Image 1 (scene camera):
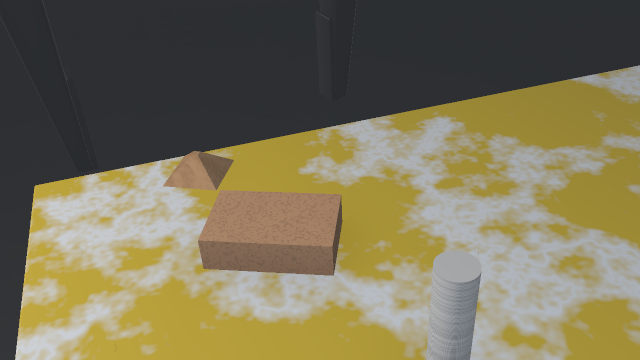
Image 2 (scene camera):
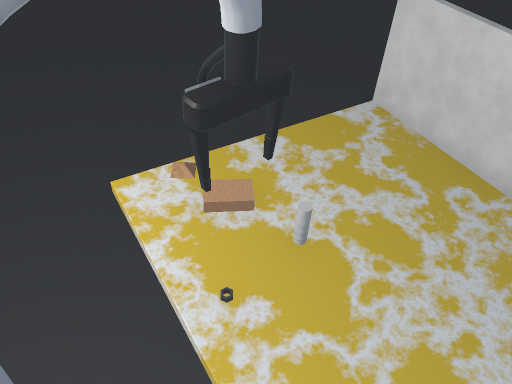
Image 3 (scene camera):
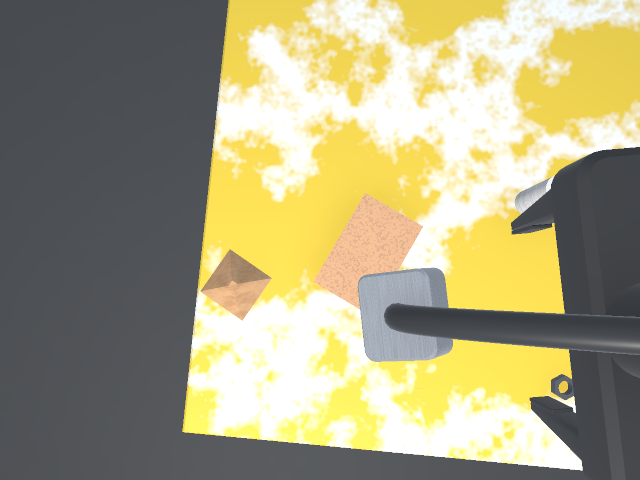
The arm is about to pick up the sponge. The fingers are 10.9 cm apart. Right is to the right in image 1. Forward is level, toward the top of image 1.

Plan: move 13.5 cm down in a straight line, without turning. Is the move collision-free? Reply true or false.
true
